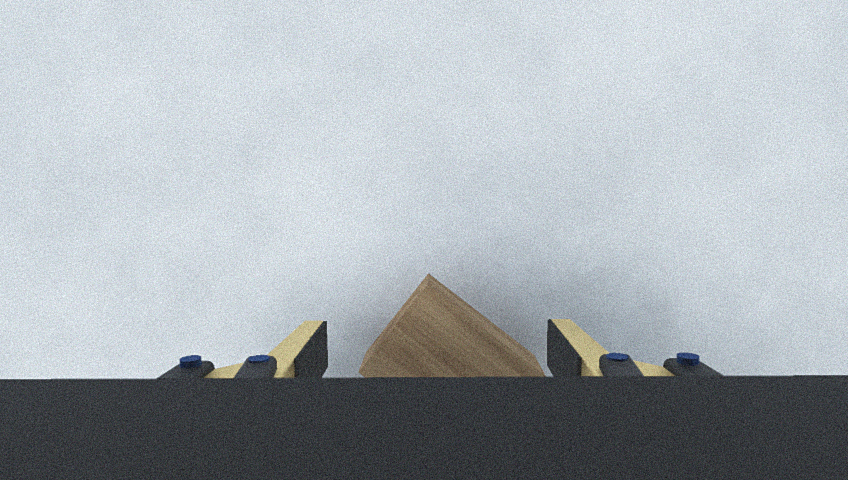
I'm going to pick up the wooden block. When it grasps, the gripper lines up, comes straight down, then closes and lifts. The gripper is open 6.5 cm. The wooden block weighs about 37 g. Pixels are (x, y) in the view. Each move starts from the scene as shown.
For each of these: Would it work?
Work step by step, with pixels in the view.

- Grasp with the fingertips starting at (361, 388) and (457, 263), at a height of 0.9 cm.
Way in: clear.
The fingers overlap it by 1.7 cm from their tips.
Width at the pads: 4.2 cm
Once gripped, the pads press on it head-on.
Weight: about 37 g
Center of mass: (450, 363), 2.4 cm horizontally from the middle of where it's gripped
The pads can hold that.
Answer: Yes.

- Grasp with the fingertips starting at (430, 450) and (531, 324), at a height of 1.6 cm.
Way in: clear.
The fingers overlap it by 1.0 cm from their tips.
Width at the pads: 4.2 cm
Once gripped, the pads press on it head-on.
Weight: about 37 g
Center of mass: (450, 363), 1.5 cm horizontally from the middle of where it's gripped
The pads can hold that.
Answer: Yes.

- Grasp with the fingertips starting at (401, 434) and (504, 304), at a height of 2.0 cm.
Way in: clear.
The fingers overlap it by 0.5 cm from their tips.
Width at the pads: 4.2 cm
Once gripped, the pads press on it head-on.
Weight: about 37 g
Center of mass: (450, 363), 0.1 cm horizontally from the middle of where it's gripped
The pads can hold that.
Answer: Yes.

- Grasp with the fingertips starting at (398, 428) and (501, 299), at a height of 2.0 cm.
Way in: clear.
The fingers overlap it by 0.6 cm from their tips.
Width at the pads: 4.2 cm
Once gripped, the pads press on it head-on.
Weight: about 37 g
Center of mass: (450, 363), 0.2 cm horizontally from the middle of where it's gripped
The pads can hold that.
Answer: Yes.

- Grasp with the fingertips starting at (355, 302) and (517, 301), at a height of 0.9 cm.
Way in: clear.
The fingers overlap it by 1.7 cm from their tips.
They meet a corner or a slope.
That's too steep for friction to hold.
Answer: No.

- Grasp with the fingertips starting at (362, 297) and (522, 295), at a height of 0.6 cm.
Way in: clear.
The fingers overlap it by 2.0 cm from their tips.
They meet a corner or a slope.
That's too steep for friction to hold.
Answer: No.
